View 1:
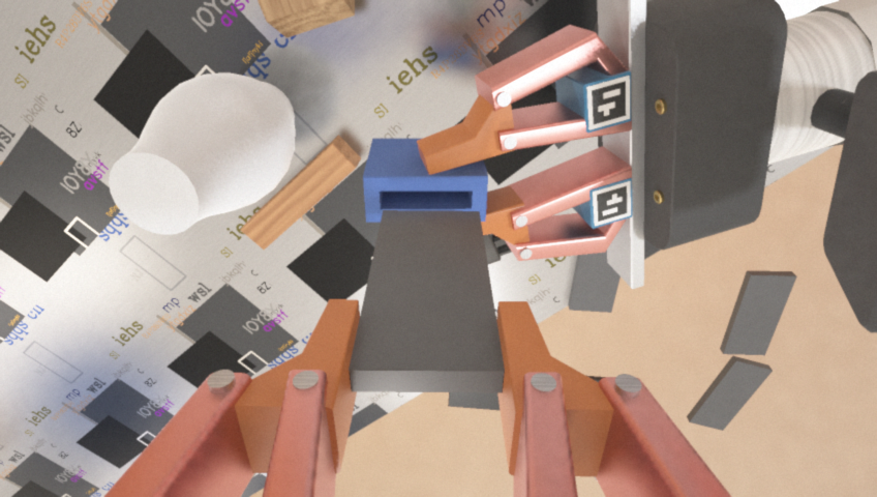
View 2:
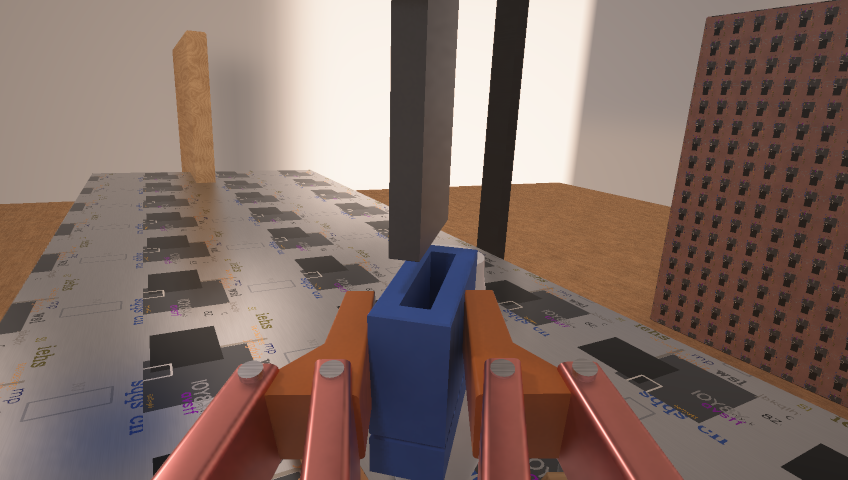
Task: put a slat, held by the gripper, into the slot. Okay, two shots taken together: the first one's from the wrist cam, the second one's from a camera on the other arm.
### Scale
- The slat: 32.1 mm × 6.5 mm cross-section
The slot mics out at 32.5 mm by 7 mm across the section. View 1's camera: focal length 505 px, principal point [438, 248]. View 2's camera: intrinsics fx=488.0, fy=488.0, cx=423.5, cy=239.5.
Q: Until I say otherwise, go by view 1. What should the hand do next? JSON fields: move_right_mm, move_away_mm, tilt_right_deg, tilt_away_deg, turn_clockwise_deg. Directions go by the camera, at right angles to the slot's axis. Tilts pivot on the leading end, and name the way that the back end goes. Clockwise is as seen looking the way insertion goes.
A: {"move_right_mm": -1.5, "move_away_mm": -2.2, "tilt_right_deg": 2, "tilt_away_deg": 0, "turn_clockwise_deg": 0}

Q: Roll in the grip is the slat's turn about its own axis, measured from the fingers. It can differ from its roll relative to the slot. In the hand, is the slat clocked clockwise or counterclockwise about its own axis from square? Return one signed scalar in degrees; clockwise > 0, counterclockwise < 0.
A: 0.0
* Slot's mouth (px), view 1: [426, 200]
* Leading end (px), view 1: [431, 219]
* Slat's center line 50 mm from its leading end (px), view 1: [428, 309]
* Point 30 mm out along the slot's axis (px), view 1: [427, 242]
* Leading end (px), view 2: [421, 237]
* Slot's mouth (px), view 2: [430, 276]
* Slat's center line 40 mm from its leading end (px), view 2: [428, 53]
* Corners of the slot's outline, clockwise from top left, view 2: [431, 251], [456, 254], [430, 309], [398, 305]
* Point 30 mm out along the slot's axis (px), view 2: [435, 153]
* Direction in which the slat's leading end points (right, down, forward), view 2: [-0.03, 0.95, 0.32]
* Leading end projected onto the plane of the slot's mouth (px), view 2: [420, 278]
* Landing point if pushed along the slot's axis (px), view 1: [430, 205]

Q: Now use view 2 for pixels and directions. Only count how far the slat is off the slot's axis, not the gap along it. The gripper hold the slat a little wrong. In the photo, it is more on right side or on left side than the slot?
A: Left side

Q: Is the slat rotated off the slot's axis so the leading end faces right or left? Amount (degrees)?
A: Left, 0.4 degrees
